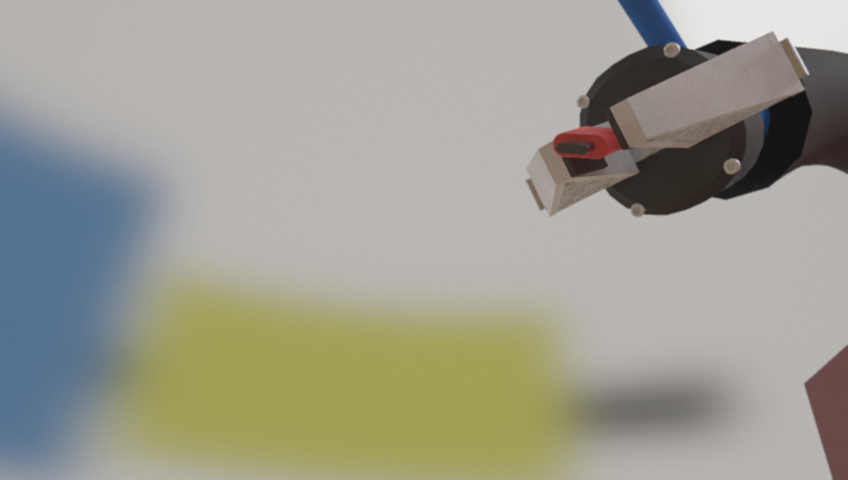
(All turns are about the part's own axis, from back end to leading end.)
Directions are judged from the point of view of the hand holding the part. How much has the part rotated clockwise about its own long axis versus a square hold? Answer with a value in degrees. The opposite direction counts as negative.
-31
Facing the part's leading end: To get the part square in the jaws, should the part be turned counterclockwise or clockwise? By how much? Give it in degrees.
31° counterclockwise
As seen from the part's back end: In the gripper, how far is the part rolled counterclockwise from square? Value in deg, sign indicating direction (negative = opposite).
31
